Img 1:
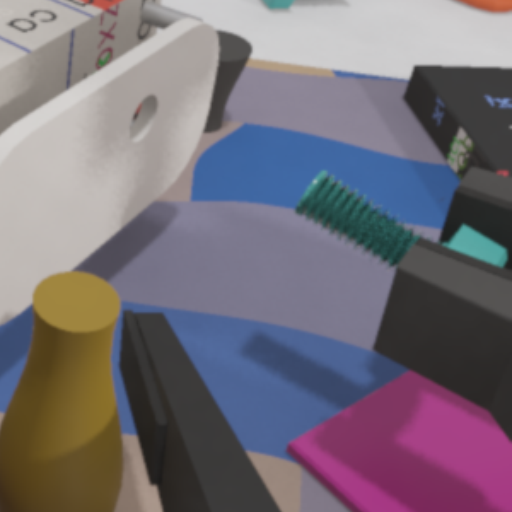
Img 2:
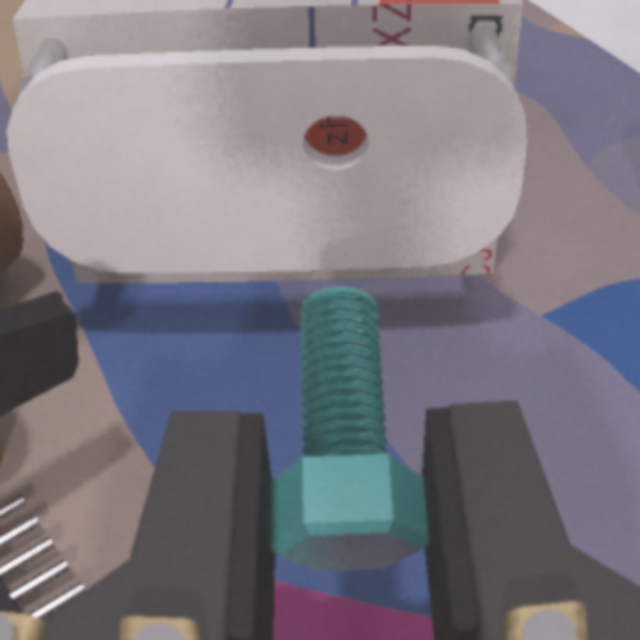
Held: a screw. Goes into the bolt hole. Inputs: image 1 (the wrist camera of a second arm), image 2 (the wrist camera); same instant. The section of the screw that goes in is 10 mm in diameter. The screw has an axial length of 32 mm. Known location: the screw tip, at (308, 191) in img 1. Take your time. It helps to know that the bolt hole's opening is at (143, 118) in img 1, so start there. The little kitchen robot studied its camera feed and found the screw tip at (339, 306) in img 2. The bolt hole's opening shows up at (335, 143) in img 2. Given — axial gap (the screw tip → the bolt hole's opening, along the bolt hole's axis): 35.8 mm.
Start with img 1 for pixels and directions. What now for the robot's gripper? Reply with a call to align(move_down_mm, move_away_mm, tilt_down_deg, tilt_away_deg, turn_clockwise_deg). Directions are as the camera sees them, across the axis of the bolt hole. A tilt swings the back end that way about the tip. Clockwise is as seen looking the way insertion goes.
align(-0.6, -0.2, -9, -7, 0)
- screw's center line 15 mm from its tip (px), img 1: (383, 237)
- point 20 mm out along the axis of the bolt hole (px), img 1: (232, 155)
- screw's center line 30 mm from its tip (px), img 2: (348, 532)
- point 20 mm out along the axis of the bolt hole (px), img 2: (337, 223)
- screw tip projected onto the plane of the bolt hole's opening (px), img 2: (334, 146)
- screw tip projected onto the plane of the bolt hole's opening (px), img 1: (142, 121)
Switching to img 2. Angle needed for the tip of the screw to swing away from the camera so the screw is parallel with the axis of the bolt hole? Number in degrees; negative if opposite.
11.6
